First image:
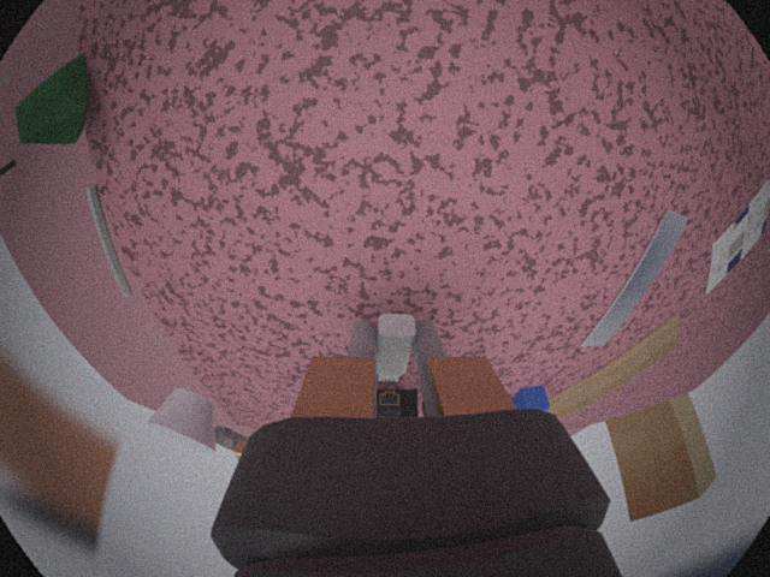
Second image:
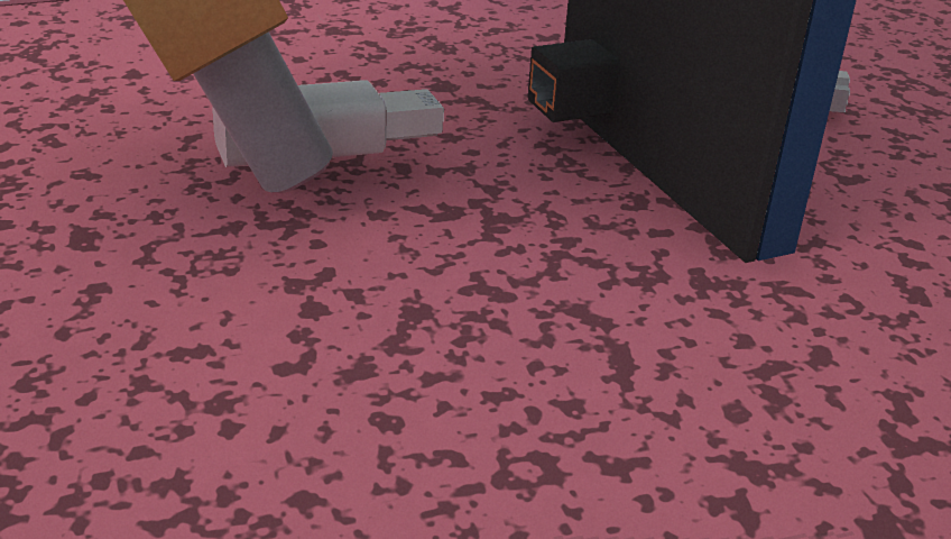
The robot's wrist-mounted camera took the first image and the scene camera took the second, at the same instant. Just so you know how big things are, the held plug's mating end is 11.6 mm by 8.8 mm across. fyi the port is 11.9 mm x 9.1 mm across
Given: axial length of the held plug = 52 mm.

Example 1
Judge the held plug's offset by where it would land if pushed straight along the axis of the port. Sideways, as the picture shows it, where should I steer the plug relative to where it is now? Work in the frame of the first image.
Further right
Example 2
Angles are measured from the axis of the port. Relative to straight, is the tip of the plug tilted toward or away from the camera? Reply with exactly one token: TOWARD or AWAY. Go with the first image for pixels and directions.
AWAY
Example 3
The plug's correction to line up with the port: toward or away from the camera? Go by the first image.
Toward
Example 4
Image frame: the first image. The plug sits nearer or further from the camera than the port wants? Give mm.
Further, 1.7 mm.
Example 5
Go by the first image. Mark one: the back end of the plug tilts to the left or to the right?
right
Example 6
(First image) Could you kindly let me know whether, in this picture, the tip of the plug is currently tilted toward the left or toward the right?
The tip is tilted toward the left.
